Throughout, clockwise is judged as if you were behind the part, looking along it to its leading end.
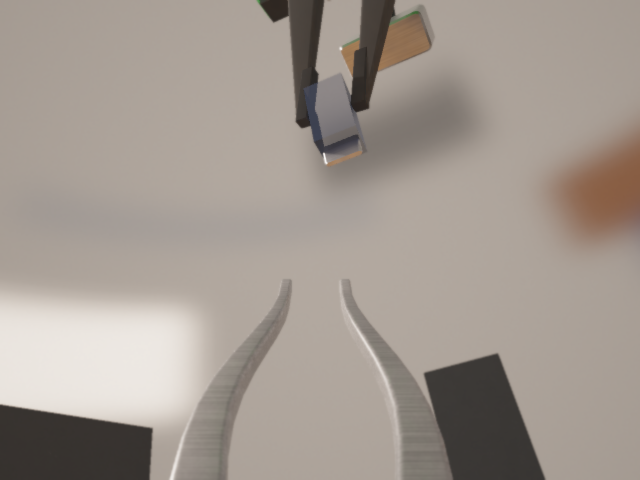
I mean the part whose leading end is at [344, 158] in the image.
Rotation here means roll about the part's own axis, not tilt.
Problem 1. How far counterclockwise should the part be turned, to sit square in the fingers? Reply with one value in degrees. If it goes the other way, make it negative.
-8
